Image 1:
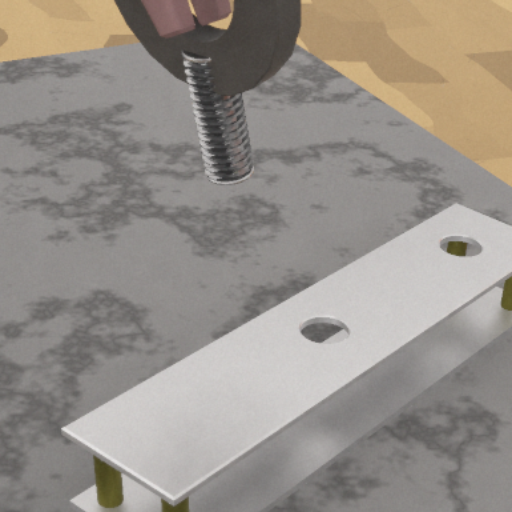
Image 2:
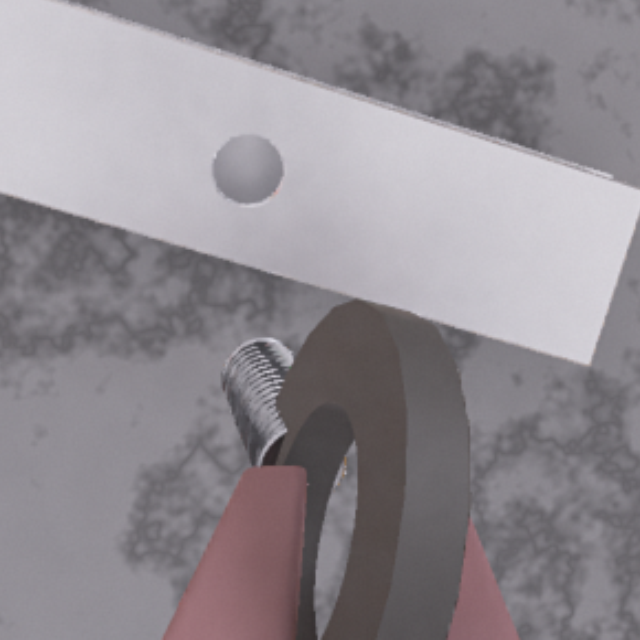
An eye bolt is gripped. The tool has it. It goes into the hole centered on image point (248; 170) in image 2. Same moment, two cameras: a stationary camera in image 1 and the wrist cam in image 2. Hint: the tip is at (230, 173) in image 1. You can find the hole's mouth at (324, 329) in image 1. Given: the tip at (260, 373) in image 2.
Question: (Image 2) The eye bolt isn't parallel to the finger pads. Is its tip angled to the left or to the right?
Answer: left
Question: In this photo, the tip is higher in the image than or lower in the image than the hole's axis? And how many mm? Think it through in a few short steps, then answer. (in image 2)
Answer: Tip at (260, 373), hole at (248, 170)
Gap along the axis ≈ 30.5 mm
Pushed straight in, it lands at (253, 315)
Its miss has a component of 145.1 px toward the bottom of the picture
Scale that way ≈ 6.67 px/mm
Offset = 145.1 / 6.67 = 21.8 mm
Answer: lower, 21.8 mm
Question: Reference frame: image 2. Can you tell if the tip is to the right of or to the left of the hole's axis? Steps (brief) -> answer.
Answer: Tip at (260, 373), hole at (248, 170)
Gap along the axis ≈ 30.5 mm
Pushed straight in, it lands at (253, 315)
Its miss has a component of 4.3 px to the right
Scale that way ≈ 6.78 px/mm
Offset = 4.3 / 6.78 = 0.6 mm
Answer: right
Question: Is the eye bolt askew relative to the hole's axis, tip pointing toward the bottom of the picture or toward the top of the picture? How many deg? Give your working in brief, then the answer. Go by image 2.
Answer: Tip at (260, 373)
50 mm back along its center line: (360, 594)
If it were straight, that would be at (278, 539)
The difference has a component of 64.3 px toward the bottom of the picture
At about 11.29 px/mm, that's 64.3 / 11.29 = 5.7 mm
Its tail end leans asin(5.7 / 50) = 7° that way, so its tip points toward the top of the picture
Answer: up, 7°
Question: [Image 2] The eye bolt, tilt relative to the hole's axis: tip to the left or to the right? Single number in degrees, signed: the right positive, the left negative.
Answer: -8
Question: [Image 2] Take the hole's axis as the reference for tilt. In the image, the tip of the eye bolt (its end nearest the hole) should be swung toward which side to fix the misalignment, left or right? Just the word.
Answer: right
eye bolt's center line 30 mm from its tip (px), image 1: (203, 24)
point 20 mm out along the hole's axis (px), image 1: (330, 244)
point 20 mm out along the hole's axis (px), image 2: (251, 188)
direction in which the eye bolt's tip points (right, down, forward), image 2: [-0.27, -0.18, 0.94]
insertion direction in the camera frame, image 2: [-0.14, -0.07, 0.99]
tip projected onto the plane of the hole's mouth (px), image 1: (229, 305)
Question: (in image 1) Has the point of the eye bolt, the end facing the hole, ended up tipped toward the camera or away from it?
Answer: Away from it
